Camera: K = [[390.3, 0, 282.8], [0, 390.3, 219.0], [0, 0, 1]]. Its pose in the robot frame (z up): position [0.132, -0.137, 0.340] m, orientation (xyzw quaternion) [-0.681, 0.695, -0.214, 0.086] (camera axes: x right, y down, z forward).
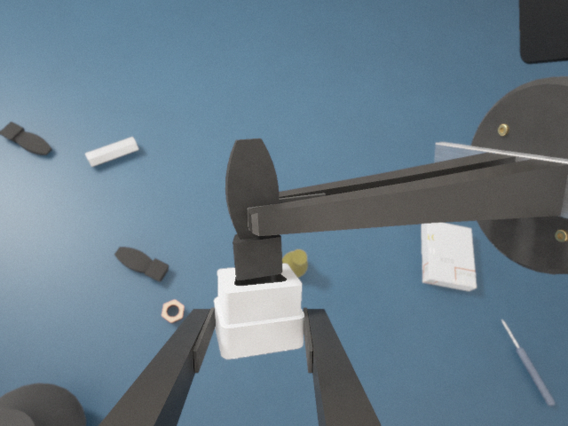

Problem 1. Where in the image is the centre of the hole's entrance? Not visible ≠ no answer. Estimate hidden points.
[258, 277]
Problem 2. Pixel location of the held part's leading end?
[257, 272]
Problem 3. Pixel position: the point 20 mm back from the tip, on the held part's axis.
[253, 217]
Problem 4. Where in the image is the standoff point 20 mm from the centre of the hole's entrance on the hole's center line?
[259, 222]
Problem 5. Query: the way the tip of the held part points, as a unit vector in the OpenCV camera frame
[0.04, 0.95, 0.30]
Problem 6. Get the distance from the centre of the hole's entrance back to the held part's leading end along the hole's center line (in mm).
1.9
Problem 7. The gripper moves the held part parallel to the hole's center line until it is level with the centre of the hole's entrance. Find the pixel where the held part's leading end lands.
[257, 277]
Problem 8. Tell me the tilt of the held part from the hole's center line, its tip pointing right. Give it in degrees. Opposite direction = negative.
+4
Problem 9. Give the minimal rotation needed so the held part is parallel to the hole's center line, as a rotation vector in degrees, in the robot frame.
[3, -1, -3]
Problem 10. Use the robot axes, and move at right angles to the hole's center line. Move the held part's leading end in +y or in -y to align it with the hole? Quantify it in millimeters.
0.5 mm -y
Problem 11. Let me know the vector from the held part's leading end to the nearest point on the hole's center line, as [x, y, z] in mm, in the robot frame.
[0.0, -0.5, 0.0]
